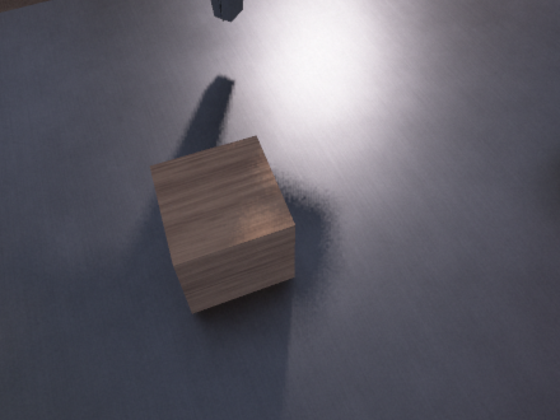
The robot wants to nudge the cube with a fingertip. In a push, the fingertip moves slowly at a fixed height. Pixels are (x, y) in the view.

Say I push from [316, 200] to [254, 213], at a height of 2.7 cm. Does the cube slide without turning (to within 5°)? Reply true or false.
true
